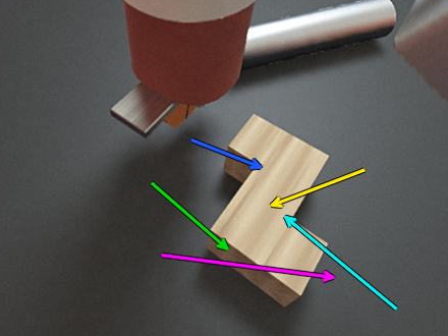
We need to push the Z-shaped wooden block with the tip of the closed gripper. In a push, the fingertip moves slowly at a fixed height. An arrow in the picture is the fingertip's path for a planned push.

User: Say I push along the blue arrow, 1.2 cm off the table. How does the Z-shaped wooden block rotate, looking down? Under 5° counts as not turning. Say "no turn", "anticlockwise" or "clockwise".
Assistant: clockwise

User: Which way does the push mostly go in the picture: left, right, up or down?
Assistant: right

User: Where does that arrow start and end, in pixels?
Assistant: From [192, 140] to [259, 166]
